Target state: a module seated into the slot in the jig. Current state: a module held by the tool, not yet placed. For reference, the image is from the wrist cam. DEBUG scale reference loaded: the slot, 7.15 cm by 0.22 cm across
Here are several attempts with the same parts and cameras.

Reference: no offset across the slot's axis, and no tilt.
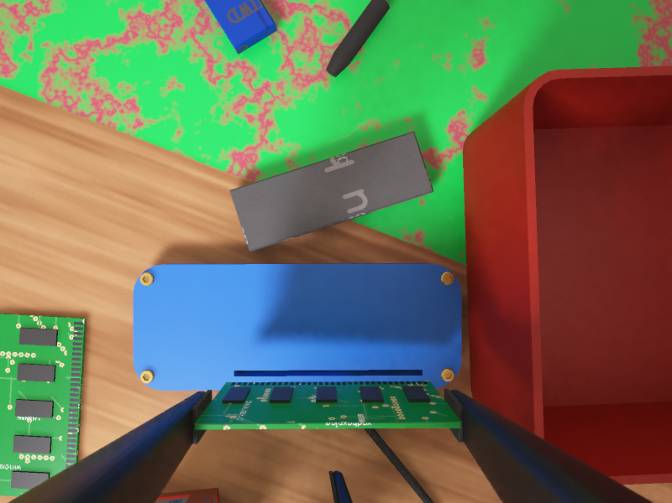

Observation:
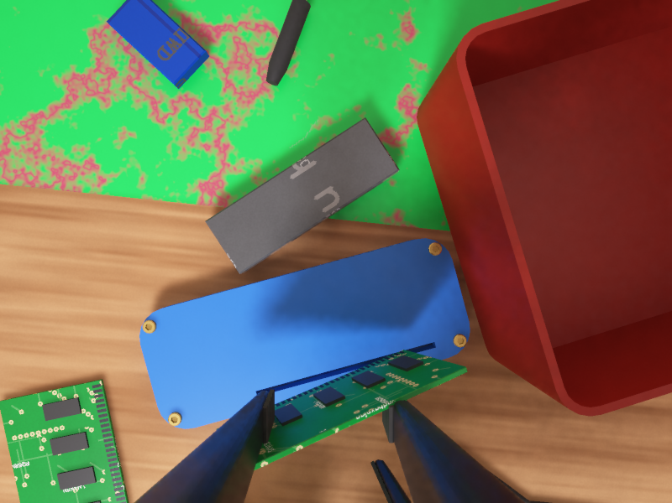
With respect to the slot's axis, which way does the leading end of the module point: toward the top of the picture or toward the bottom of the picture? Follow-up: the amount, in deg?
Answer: down, 4°

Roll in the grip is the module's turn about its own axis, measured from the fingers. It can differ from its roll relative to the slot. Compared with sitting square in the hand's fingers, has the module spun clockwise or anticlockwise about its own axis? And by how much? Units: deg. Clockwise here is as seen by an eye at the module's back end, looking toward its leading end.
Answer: anticlockwise, 19°

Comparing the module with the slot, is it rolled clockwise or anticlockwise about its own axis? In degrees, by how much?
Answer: anticlockwise, 3°
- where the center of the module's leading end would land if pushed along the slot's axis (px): (317, 374)
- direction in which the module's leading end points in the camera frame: [-0.31, 0.07, 0.95]

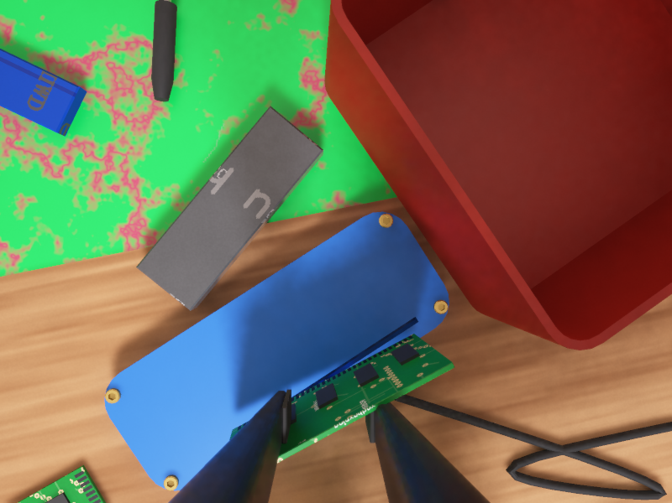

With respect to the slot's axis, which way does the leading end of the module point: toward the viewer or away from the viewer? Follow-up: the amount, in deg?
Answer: toward, 1°

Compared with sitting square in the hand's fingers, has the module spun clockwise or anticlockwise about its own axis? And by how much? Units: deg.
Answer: anticlockwise, 27°

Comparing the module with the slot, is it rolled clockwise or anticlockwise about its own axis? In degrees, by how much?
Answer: clockwise, 6°
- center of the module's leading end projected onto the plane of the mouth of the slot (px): (325, 379)
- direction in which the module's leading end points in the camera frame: [-0.10, -0.03, 0.99]

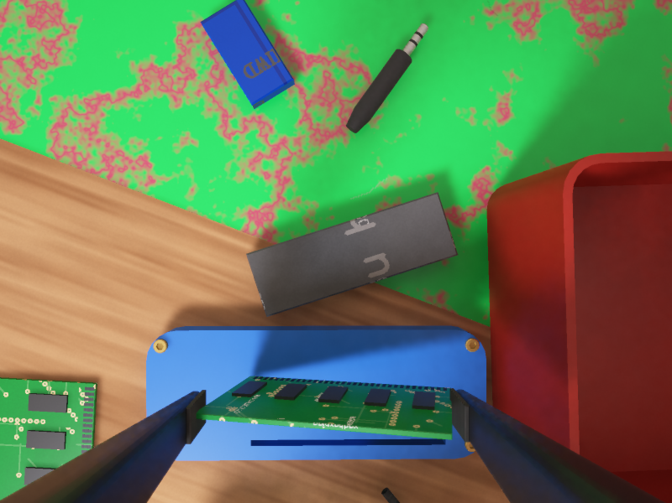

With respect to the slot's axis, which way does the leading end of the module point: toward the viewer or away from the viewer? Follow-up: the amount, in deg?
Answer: away, 2°

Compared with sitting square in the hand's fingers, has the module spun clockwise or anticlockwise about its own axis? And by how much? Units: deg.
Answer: 0°

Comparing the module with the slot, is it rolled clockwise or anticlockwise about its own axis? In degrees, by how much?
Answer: 0°
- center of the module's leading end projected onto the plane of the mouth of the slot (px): (345, 376)
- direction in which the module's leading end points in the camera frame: [0.22, -0.01, 0.98]

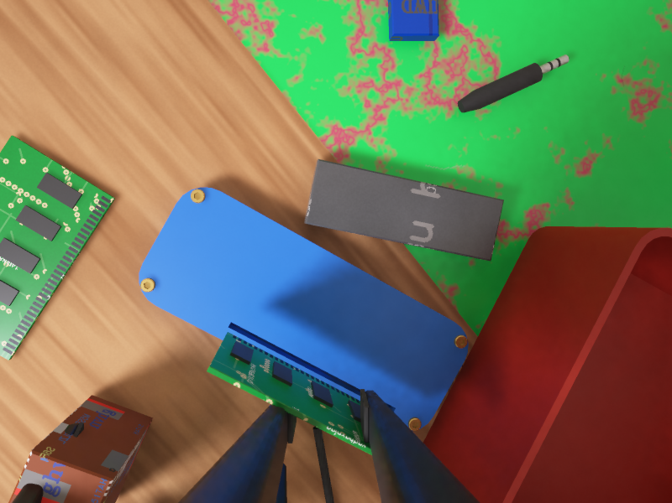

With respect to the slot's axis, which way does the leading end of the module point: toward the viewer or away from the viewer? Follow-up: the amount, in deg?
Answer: 0°

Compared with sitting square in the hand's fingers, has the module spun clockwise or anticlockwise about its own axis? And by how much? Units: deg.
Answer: clockwise, 29°

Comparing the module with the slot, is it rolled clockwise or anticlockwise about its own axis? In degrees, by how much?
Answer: 0°
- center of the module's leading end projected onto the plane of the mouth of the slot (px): (314, 368)
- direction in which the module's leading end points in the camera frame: [-0.10, -0.05, 0.99]

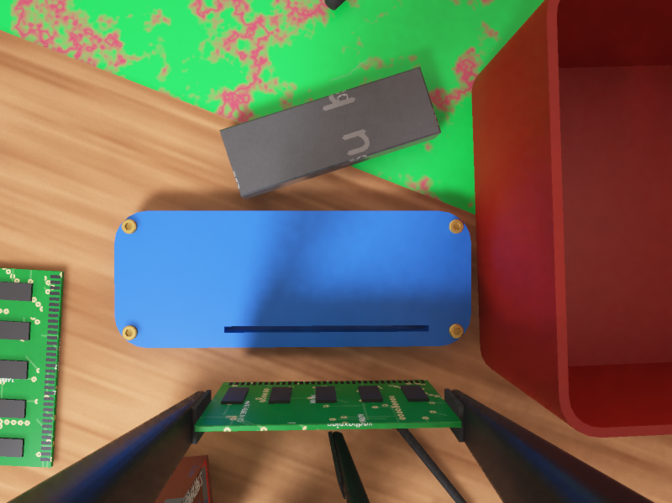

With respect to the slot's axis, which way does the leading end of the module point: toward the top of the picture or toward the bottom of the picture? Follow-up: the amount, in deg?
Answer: 0°

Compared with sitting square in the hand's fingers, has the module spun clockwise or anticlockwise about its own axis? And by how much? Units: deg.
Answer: 0°

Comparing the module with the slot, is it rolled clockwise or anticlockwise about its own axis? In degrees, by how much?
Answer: 0°
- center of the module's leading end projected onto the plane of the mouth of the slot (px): (326, 382)
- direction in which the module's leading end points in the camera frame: [-0.04, -0.01, 1.00]

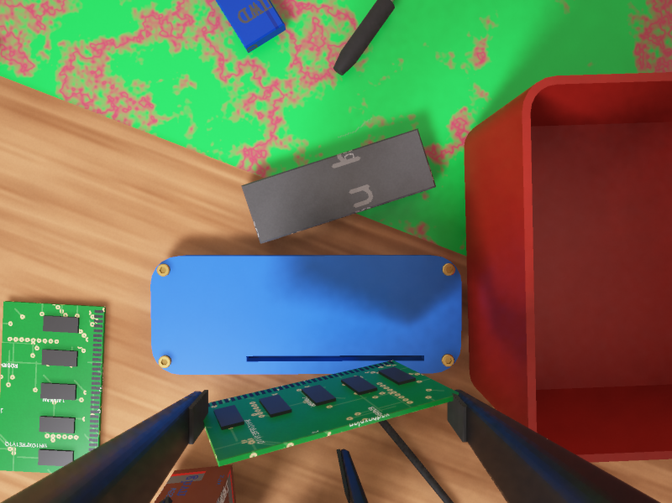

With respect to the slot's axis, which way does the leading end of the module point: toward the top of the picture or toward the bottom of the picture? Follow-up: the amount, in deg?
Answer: 0°

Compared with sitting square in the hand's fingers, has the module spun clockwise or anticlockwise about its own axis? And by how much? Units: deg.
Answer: anticlockwise, 6°

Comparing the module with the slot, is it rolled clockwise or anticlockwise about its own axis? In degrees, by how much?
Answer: anticlockwise, 6°
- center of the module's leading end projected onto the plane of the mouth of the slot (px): (306, 361)
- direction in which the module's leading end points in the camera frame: [-0.38, -0.04, 0.92]
